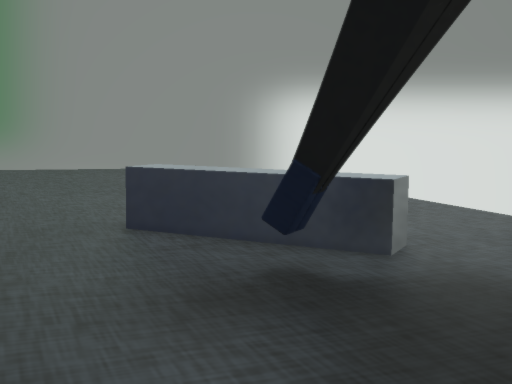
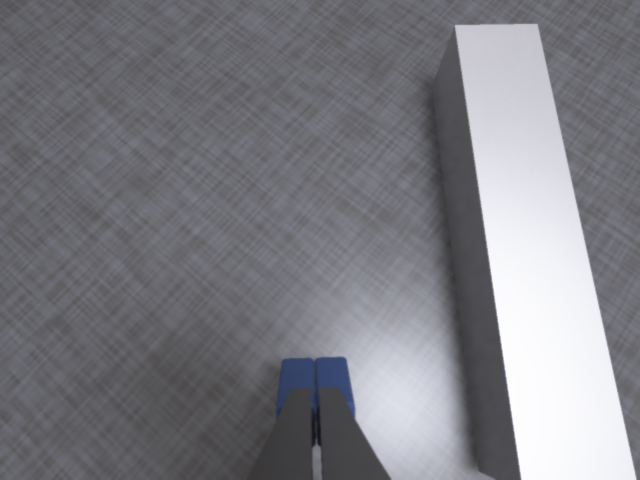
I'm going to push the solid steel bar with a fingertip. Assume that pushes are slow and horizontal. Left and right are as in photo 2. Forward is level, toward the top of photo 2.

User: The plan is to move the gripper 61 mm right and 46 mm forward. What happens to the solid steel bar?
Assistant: It slides along with almost no turn.

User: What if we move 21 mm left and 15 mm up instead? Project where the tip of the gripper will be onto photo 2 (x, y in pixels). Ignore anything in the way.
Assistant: (231, 373)

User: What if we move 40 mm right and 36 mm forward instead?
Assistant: (444, 253)

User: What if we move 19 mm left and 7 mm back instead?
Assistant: (246, 402)

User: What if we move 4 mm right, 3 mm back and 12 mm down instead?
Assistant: (328, 386)
